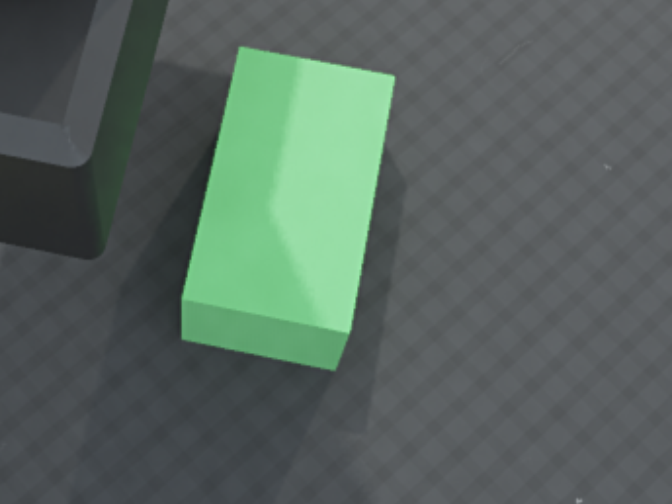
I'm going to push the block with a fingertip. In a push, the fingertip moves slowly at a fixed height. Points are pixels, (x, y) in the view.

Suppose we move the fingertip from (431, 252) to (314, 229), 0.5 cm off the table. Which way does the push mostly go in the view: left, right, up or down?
left

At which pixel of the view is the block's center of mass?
(287, 208)

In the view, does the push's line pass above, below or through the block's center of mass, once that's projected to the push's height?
Through it

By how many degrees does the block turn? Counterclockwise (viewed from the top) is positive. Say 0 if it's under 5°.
0
